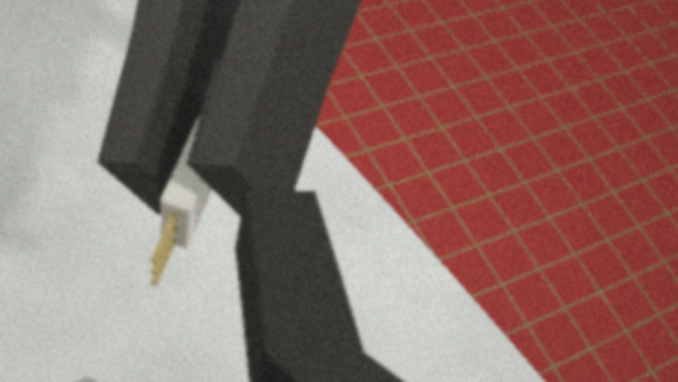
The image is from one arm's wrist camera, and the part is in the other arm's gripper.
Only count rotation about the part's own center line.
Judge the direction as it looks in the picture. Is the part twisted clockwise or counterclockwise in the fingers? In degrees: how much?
27° clockwise
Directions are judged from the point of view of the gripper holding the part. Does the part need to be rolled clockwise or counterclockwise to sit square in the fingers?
clockwise
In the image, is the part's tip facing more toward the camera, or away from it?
toward
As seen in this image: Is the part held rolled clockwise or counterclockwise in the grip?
clockwise
